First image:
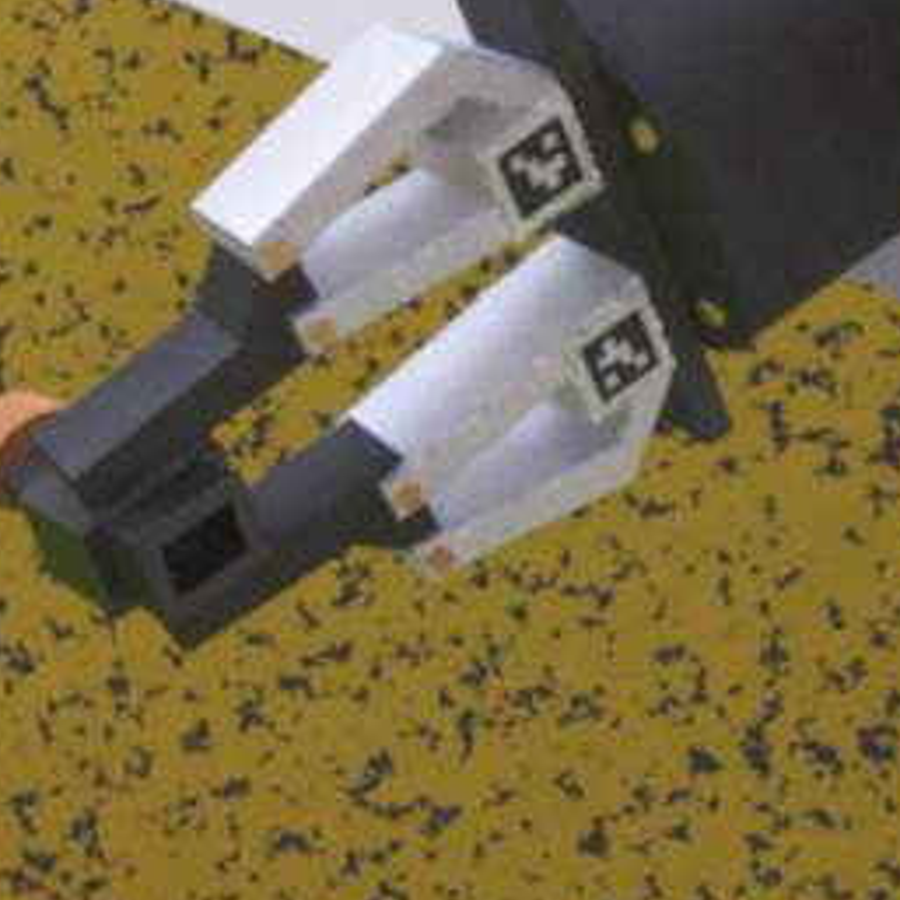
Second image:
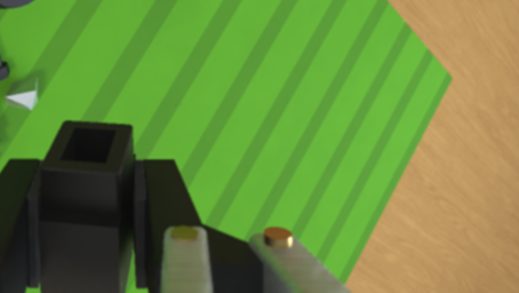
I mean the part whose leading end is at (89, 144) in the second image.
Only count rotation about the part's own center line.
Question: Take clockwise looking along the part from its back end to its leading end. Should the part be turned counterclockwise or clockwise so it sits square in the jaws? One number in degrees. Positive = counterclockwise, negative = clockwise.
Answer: -9
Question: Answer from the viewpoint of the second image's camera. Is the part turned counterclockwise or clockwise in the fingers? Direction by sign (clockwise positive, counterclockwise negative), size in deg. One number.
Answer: 9
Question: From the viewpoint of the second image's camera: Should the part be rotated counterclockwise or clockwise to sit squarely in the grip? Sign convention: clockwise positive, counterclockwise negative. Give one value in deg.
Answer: -9
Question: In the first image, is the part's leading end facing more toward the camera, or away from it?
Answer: toward
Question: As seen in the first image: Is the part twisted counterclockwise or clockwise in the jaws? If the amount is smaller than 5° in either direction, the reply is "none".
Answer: clockwise
